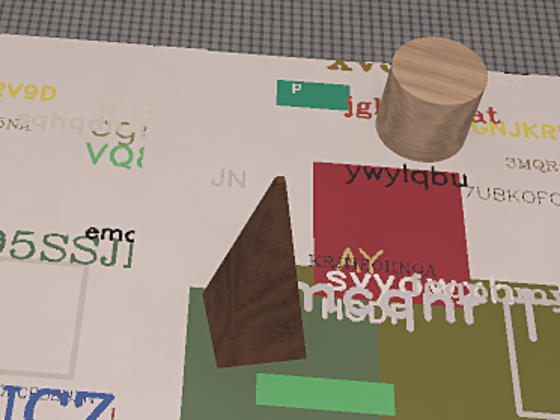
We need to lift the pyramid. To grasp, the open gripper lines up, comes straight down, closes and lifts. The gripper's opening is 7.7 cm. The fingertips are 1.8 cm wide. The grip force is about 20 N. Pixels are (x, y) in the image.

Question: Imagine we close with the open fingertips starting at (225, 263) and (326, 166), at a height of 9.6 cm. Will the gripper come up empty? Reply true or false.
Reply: false
